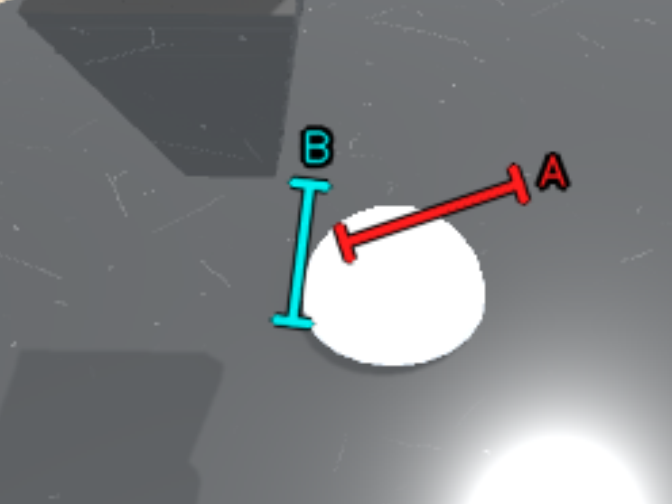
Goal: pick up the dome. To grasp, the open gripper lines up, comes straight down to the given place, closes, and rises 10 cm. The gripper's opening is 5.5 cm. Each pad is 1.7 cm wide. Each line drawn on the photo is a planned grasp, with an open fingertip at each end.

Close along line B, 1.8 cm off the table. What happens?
It slips out as the fingers close.
